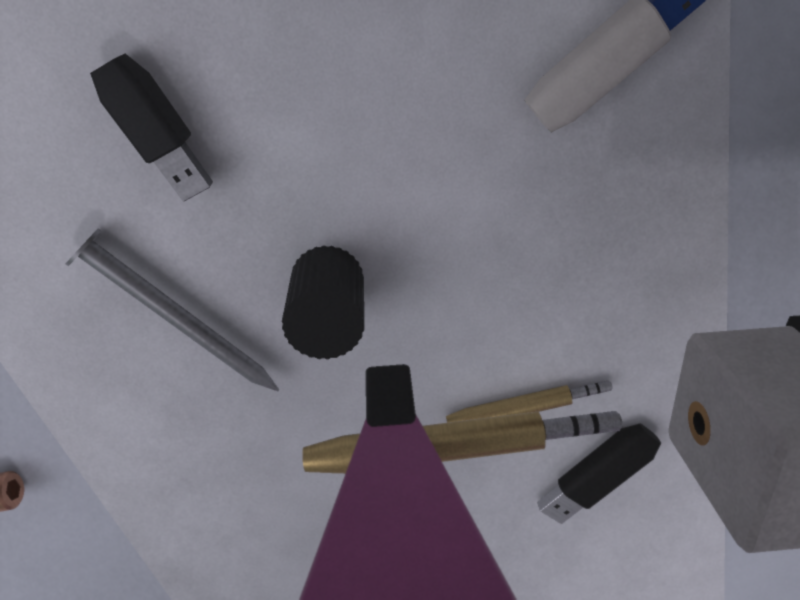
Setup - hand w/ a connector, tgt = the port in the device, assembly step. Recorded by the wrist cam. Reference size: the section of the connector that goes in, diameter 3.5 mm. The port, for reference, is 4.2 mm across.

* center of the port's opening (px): (699, 423)
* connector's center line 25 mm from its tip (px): (478, 438)
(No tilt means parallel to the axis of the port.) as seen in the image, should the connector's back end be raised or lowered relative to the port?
it should be raised.
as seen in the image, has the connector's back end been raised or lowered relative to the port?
it's been lowered.
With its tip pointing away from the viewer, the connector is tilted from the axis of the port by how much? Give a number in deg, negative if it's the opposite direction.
-2
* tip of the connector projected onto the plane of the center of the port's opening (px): (699, 413)
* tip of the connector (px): (619, 420)
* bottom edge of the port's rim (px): (701, 435)
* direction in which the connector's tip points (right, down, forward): [0.99, -0.12, 0.03]
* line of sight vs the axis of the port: 64°
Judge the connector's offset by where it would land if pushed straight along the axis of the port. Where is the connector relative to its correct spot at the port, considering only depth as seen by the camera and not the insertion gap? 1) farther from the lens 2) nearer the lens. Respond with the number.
2
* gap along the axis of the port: 14.2 mm
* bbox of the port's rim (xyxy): [693, 411, 705, 435]
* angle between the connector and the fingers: 90°
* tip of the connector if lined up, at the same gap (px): (619, 429)
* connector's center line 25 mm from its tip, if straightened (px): (477, 432)
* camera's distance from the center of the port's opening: 12.3 cm
